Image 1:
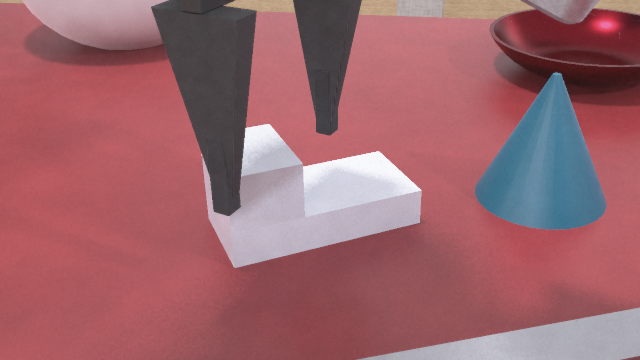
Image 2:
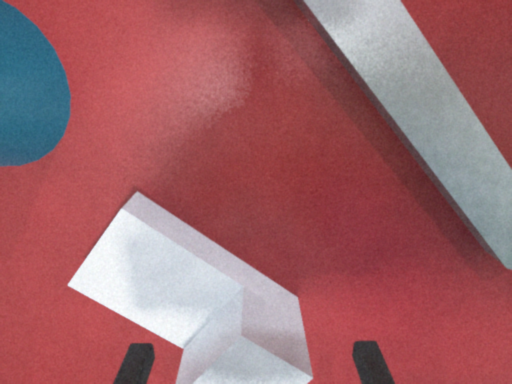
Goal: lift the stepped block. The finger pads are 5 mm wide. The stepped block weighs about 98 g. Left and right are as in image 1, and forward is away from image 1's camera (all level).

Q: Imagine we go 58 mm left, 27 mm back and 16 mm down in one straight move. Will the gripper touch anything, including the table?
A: Yes
